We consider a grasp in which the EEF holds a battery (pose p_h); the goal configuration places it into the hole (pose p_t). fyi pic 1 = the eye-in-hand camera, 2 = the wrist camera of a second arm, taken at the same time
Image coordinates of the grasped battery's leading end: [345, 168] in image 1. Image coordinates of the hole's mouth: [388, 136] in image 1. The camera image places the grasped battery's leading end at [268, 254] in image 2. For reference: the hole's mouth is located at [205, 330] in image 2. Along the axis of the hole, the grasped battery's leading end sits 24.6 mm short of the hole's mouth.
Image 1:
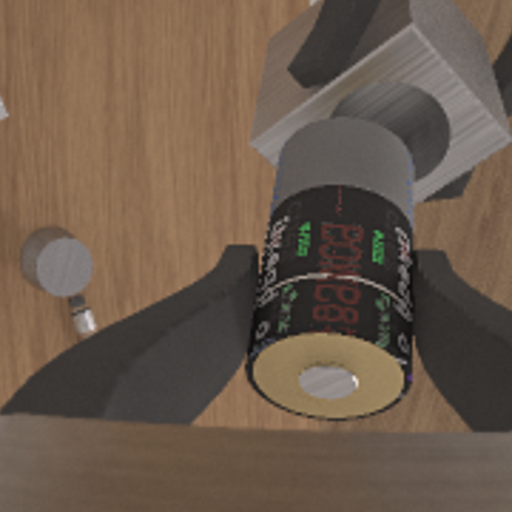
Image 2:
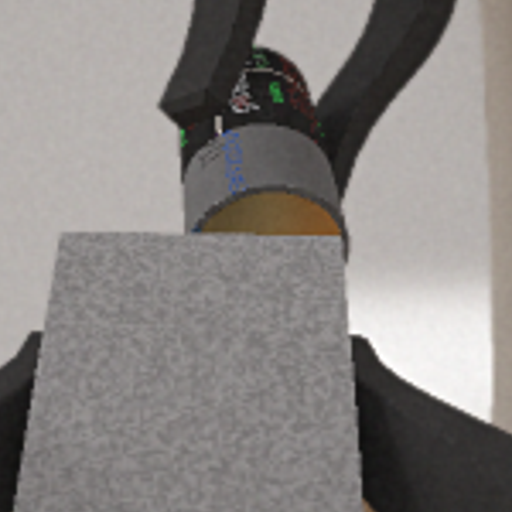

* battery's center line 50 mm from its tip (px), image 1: [332, 334]
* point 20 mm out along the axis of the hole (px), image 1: [391, 178]
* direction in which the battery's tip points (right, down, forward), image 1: [0.05, -0.70, 0.71]
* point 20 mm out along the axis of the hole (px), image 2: [208, 252]
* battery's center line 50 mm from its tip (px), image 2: [247, 126]
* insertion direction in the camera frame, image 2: [-0.04, 0.72, -0.69]
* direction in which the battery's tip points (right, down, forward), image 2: [0.04, 0.62, -0.78]
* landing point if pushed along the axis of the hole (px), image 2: [270, 349]
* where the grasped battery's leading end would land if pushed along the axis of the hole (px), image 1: [346, 117]
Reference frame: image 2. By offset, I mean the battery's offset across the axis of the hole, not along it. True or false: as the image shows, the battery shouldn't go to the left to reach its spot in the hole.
False
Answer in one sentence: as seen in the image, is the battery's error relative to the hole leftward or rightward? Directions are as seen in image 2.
Its error is rightward.
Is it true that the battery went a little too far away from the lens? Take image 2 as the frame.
Yes
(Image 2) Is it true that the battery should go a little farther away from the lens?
No
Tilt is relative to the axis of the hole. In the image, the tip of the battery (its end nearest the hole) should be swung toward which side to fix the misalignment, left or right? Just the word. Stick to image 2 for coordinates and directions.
left
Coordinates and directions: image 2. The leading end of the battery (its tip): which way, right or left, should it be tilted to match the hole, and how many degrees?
Left, 5°
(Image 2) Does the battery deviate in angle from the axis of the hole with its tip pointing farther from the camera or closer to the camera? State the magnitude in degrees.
closer, 8°
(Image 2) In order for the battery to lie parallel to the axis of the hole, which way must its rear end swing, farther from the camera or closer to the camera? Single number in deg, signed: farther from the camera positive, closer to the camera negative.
-8
